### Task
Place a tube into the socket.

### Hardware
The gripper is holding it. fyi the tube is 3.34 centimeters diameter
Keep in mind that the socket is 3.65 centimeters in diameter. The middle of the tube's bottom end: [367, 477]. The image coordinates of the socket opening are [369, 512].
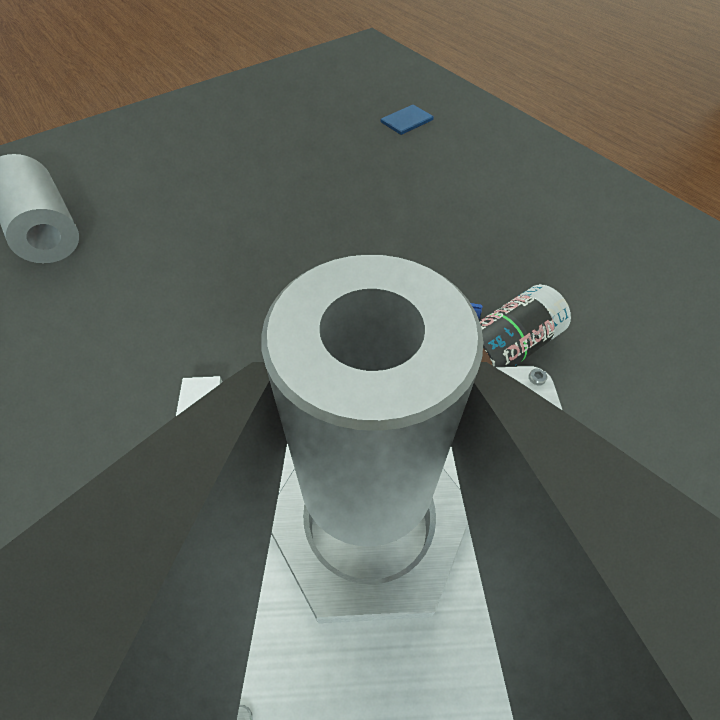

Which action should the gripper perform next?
It's lined up and straight, so push it straight in.

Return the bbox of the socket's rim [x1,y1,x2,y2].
[309, 455, 430, 578]

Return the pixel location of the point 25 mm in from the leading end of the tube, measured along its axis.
[368, 432]

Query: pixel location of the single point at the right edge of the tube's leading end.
[433, 480]

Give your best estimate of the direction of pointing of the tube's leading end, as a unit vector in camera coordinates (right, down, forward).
[0.00, 0.58, 0.82]

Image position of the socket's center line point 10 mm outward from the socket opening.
[370, 501]

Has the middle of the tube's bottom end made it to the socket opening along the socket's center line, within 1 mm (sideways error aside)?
no

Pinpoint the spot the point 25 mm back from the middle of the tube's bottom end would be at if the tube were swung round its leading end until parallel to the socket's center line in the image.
[368, 432]
